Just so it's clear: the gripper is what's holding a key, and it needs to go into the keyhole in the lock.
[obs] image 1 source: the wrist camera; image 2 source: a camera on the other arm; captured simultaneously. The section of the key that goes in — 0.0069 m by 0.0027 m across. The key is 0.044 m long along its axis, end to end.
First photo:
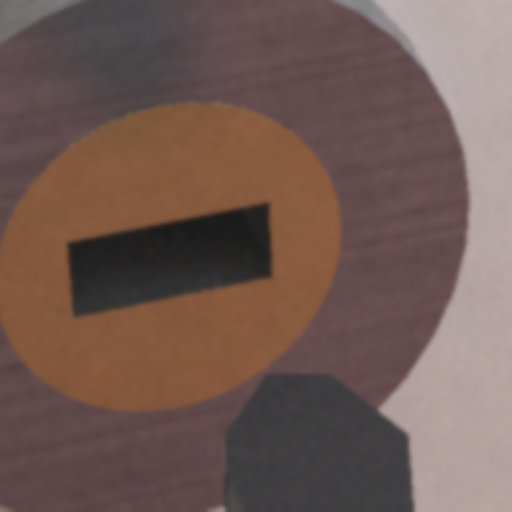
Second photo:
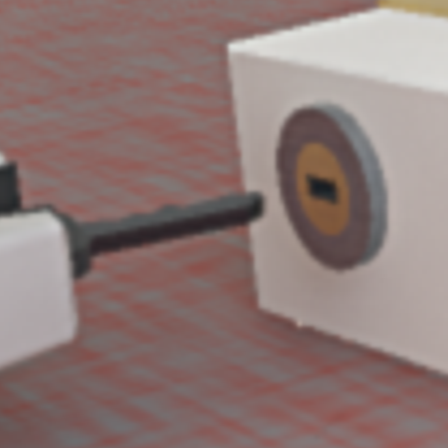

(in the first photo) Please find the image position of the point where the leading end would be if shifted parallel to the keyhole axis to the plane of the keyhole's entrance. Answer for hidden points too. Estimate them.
(219, 226)
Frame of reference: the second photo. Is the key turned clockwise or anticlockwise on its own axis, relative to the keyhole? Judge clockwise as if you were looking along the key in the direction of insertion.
Clockwise
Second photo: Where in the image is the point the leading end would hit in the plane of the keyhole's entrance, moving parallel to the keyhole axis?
(329, 184)
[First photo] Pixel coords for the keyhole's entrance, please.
(171, 259)
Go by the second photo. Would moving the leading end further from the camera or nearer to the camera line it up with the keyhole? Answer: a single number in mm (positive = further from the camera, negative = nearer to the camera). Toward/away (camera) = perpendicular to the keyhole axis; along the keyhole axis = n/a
+2.1
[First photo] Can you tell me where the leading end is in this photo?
(297, 407)
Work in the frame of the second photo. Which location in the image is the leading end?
(262, 203)
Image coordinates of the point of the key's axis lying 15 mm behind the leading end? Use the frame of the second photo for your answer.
(153, 225)
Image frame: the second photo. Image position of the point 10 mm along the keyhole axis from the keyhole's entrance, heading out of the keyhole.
(261, 206)
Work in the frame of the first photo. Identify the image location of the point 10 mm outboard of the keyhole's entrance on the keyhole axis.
(237, 428)
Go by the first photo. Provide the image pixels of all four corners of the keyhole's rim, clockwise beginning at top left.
(66, 241), (269, 201), (272, 276), (72, 318)
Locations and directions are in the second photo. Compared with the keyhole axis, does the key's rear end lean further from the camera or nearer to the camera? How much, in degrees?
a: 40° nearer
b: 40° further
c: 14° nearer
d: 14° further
d
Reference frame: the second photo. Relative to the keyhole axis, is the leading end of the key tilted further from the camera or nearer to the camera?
Nearer
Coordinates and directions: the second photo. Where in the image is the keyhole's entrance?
(322, 189)
